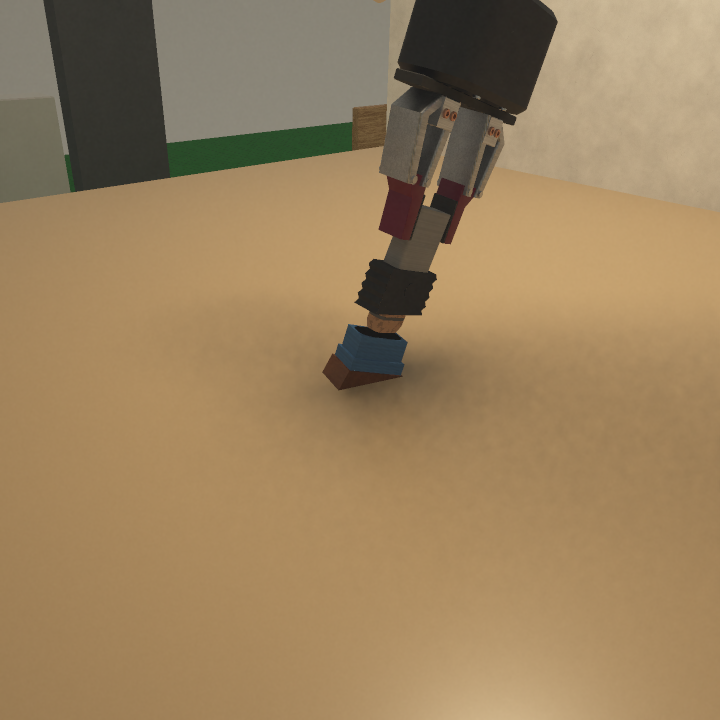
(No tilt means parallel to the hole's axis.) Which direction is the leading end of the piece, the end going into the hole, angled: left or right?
left
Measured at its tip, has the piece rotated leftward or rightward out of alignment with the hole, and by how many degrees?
Leftward, 3°
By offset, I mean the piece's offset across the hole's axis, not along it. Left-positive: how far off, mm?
-1.5 mm
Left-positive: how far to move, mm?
1.5 mm
